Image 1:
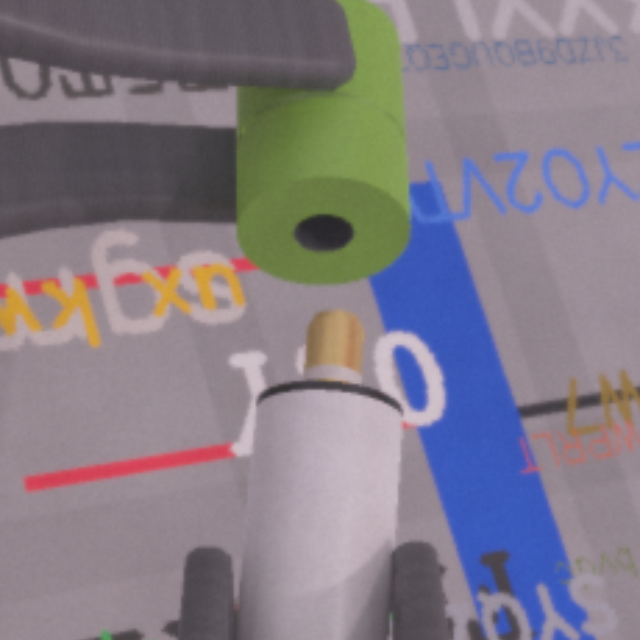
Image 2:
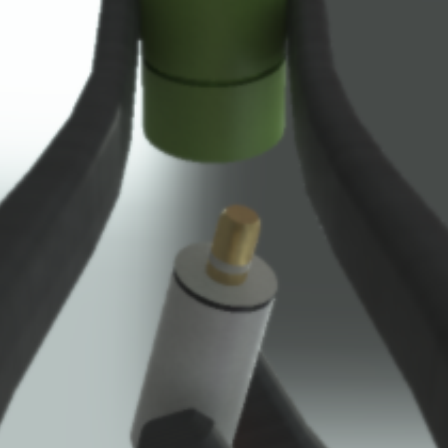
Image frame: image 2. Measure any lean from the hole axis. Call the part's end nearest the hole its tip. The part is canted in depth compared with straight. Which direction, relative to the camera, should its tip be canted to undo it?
Toward the camera

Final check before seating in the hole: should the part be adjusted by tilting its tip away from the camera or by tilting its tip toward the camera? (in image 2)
It should be adjusted by tilting its tip 2° toward the camera.

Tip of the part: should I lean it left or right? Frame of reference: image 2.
Left.

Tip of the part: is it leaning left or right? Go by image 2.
Right.

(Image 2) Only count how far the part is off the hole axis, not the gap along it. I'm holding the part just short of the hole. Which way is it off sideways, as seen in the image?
Right.

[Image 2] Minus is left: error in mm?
3 mm
